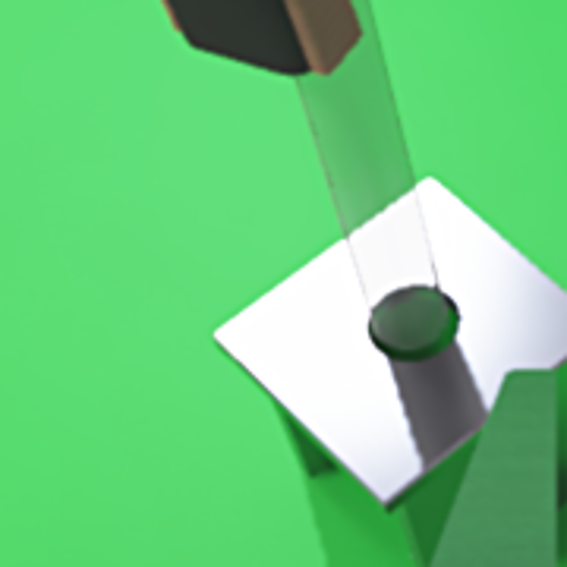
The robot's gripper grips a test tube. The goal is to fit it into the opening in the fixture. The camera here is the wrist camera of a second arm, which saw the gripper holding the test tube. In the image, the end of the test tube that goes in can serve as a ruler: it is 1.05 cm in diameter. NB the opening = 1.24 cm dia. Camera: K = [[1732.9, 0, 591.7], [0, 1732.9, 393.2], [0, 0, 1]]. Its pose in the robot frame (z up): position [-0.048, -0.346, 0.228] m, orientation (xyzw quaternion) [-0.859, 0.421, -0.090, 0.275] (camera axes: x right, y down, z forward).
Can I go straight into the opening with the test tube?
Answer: Yes. It's lined up and straight, so slide it straight in.

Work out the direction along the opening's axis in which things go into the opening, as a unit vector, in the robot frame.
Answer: [0.00, 0.00, -1.00]

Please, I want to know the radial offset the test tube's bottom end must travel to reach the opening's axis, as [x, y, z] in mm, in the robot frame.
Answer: [0.1, -0.4, 0.0]

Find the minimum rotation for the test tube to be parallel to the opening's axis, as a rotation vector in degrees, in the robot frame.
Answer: [0, 0, 0]

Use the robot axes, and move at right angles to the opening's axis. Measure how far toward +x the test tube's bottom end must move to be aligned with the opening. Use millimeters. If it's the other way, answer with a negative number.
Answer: 0.1

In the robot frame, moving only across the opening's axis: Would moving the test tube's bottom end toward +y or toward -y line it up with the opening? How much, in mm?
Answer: 0.4 mm -y

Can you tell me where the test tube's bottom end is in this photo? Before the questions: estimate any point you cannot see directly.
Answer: (410, 320)

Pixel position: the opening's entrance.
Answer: (413, 322)

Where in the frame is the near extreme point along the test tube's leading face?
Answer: (418, 347)

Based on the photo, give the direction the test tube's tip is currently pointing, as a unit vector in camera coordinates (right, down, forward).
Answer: [0.08, 0.55, 0.83]

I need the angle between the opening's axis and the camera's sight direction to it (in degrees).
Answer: 37

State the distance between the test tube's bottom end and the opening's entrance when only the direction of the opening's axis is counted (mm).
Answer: 0.2

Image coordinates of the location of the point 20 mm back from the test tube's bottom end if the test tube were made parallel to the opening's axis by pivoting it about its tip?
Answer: (385, 229)

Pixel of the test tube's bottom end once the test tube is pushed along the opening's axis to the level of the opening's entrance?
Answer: (411, 321)
